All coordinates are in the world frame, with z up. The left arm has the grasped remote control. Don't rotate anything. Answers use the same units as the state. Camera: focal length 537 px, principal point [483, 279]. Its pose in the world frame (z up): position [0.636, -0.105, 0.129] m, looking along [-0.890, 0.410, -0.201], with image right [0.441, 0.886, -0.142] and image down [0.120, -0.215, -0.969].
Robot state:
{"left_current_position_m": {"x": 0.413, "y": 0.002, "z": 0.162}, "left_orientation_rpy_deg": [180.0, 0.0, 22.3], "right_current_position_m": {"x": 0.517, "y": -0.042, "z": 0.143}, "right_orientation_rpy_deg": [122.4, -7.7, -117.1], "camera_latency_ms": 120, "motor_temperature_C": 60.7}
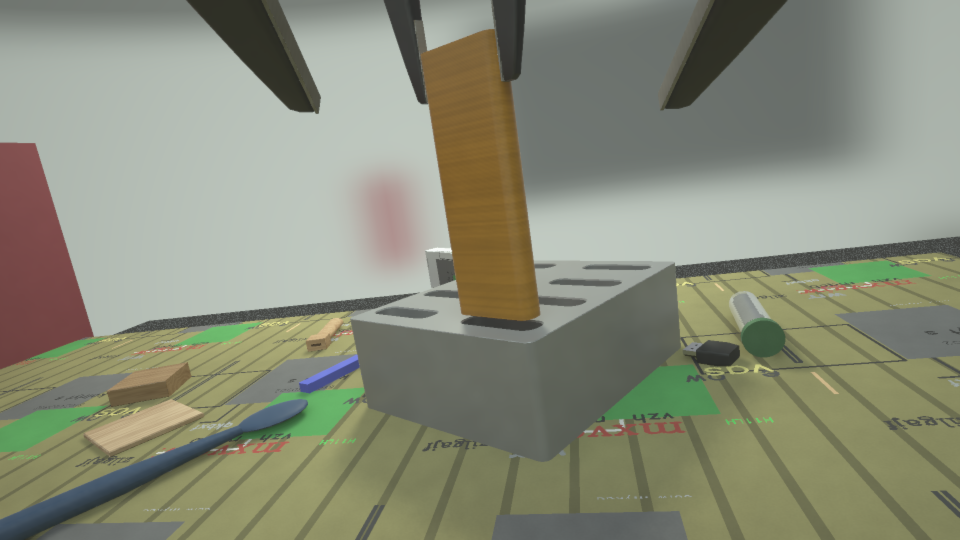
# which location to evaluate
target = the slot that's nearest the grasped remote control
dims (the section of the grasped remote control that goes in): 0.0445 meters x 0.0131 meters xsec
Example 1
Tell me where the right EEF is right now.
{"x": 0.517, "y": -0.042, "z": 0.143}
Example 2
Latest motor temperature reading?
60.7 C
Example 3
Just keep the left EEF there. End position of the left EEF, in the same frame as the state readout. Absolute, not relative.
{"x": 0.413, "y": 0.002, "z": 0.162}
